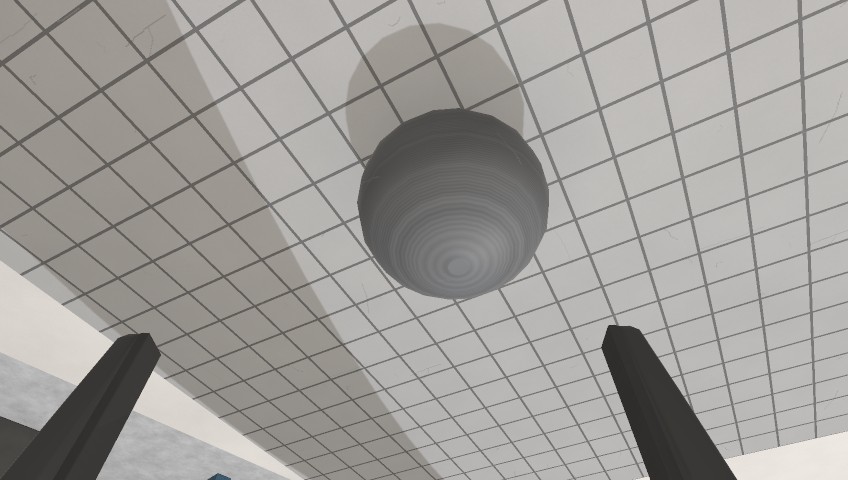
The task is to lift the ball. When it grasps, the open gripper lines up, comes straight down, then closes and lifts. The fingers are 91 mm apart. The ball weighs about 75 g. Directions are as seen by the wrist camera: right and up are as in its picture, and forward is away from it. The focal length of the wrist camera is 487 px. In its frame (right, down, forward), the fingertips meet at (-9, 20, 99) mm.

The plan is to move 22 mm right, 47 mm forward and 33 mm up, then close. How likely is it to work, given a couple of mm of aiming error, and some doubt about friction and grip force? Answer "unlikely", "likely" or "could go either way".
could go either way

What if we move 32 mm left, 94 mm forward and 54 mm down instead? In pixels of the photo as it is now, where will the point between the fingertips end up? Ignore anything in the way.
(321, 425)

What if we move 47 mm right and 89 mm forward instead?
(522, 292)
